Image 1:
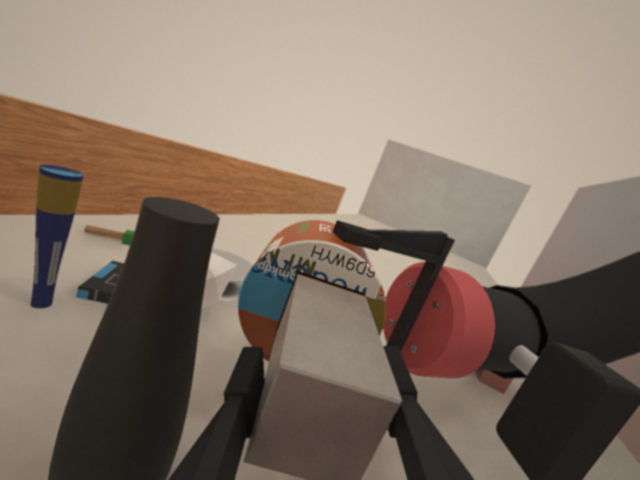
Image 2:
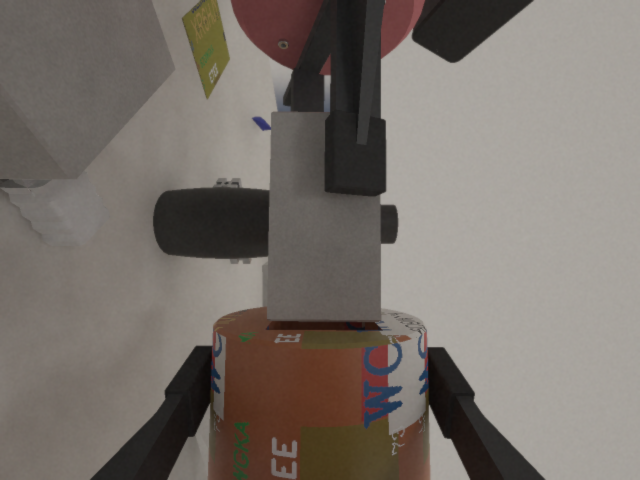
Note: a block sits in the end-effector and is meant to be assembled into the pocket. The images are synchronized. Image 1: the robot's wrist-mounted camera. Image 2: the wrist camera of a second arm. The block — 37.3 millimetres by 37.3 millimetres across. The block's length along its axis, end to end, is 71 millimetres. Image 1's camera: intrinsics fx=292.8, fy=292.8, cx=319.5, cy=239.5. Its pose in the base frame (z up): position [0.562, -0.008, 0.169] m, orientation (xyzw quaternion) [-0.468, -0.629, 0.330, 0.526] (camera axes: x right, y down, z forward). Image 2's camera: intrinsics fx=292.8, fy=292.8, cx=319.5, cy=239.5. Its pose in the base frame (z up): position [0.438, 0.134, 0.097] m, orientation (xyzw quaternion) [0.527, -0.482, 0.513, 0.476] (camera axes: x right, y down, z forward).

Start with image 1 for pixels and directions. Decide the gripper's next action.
It's lined up and straight, so push it straight in.

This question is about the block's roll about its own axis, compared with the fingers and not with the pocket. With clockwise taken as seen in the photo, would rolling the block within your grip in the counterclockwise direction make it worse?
No

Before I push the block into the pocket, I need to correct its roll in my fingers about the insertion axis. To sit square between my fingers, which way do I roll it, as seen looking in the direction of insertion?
Counterclockwise

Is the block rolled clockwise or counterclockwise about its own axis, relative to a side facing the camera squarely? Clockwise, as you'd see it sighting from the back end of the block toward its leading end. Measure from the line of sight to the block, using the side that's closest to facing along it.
Clockwise
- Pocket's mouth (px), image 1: [319, 313]
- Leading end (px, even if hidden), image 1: [319, 315]
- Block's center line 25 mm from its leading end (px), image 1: [320, 343]
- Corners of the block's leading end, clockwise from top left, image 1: [298, 275], [363, 296], [339, 353], [277, 333]
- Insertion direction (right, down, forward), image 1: [0.01, -0.24, 0.97]
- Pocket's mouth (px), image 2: [323, 319]
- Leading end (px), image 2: [323, 311]
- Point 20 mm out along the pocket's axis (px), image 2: [323, 267]
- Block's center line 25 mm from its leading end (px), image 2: [323, 247]
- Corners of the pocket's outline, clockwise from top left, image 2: [280, 310], [365, 311], [383, 330], [264, 329]
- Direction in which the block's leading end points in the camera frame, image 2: [-0.01, 1.00, -0.07]
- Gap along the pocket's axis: 3 mm
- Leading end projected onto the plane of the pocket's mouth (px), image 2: [323, 319]
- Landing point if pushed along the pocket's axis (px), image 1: [320, 313]
